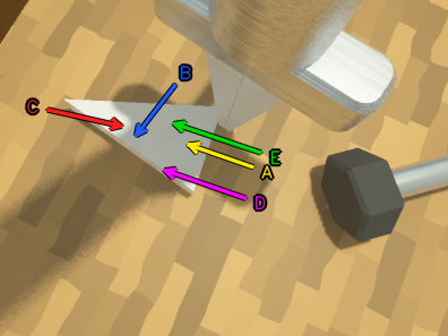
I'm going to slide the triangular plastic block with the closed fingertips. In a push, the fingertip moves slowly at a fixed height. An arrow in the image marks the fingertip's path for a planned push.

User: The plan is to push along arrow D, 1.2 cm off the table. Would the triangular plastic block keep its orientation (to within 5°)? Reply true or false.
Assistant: false
